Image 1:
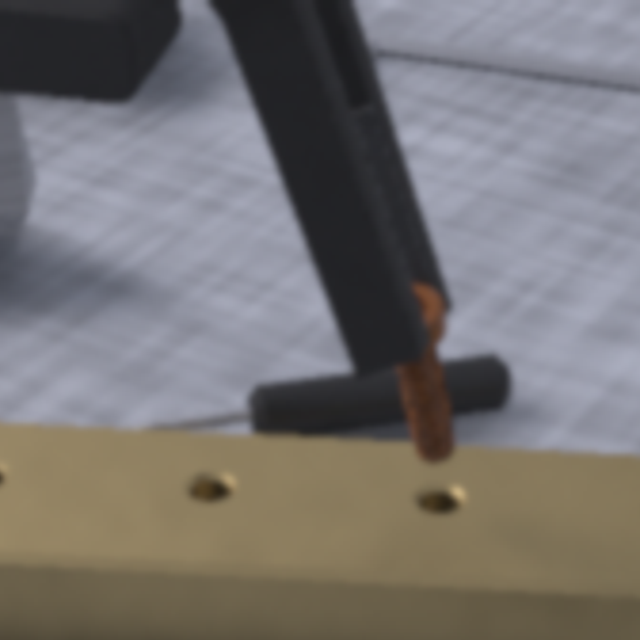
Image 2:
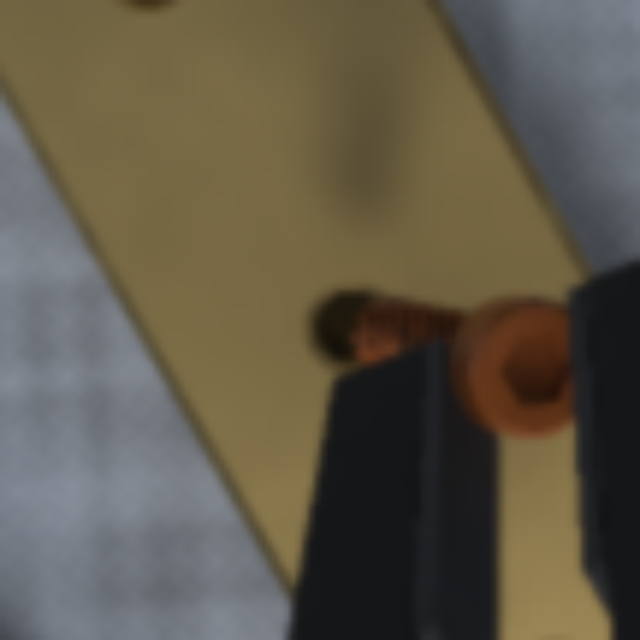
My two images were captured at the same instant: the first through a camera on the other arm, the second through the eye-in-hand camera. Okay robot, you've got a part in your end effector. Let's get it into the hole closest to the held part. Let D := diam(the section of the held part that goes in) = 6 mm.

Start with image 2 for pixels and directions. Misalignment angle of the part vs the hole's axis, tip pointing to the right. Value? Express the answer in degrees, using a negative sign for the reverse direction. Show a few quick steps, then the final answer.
Tip at x=388, y=335
20 mm back along its center line: x=488, y=358
If it were straight, that would be at x=395, y=373
The difference has a component of 94.5 px to the right
At about 14.6 px/mm, that's 94.5 / 14.6 = 6.5 mm
Its tail end leans asin(6.5 / 20) = 19° that way, so its tip points to the left
Final answer: -19
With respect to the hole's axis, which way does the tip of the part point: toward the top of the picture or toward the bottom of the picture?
down
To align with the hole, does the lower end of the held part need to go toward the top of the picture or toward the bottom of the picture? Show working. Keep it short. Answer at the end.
Tip at x=388, y=335, hole at x=352, y=328
Gap along the axis ≈ 10.4 mm
Pushed straight in, it lands at x=385, y=318
Its miss has a component of 9.7 px toward the top of the picture
Scale that way ≈ 12.22 px/mm
Offset = 9.7 / 12.22 = 0.8 mm
Final answer: down
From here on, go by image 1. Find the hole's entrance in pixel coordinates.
x=439, y=498
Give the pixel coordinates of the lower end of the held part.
x=435, y=448
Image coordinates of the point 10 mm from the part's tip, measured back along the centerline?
x=426, y=401
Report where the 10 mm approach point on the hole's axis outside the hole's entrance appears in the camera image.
x=440, y=440
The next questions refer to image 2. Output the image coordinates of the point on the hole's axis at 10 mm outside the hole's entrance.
x=353, y=345
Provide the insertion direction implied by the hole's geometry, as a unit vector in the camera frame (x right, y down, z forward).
[-0.10, 0.01, 0.99]
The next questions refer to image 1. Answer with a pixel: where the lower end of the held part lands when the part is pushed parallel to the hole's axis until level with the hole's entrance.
x=434, y=509
